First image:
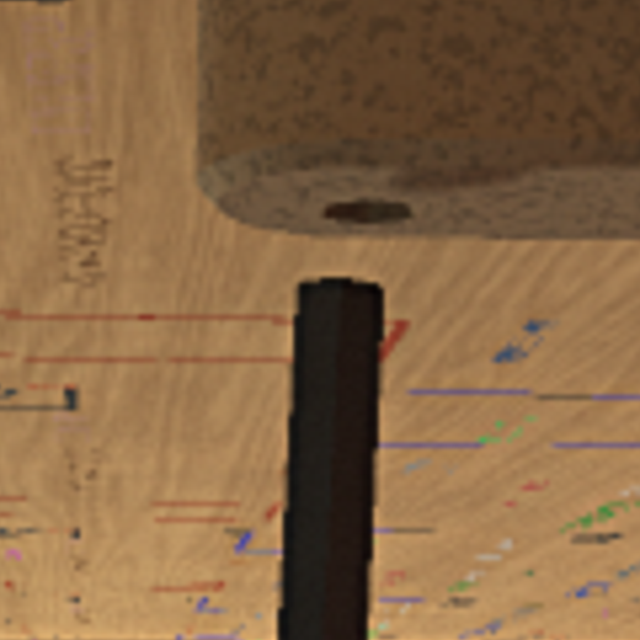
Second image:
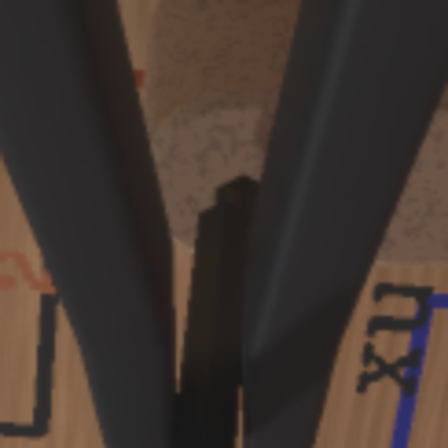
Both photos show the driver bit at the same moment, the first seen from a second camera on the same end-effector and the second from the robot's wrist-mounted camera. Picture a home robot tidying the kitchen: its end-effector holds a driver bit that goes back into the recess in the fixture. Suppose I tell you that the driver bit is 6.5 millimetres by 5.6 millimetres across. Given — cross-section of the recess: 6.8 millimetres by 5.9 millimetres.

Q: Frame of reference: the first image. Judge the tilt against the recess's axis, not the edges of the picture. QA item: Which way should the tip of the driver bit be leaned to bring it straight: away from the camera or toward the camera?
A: The tip should be leaned 2.7° toward the camera.

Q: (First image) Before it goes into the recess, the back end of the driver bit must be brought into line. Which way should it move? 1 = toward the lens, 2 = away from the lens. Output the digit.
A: 2

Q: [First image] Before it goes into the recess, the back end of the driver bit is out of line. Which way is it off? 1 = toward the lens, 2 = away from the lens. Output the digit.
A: 1

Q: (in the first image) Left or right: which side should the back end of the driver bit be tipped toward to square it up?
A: Right

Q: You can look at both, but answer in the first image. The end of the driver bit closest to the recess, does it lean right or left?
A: It leans right.

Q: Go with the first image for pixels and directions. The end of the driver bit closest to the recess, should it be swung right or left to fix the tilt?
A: It should be swung left.

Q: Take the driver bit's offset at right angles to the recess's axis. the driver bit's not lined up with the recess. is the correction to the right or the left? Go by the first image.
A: to the right

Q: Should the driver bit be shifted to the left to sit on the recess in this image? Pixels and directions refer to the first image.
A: No

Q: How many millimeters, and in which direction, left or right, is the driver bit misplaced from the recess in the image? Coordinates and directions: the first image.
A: 1.9 mm, left
